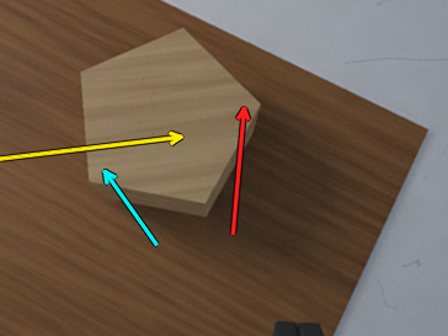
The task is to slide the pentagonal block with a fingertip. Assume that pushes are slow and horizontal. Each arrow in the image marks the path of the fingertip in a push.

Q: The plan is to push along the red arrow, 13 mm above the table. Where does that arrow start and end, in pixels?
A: From (233, 233) to (244, 108)

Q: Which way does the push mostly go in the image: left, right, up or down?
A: up

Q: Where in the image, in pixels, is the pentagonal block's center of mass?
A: (168, 131)

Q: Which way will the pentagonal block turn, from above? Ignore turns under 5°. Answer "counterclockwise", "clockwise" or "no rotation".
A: counterclockwise
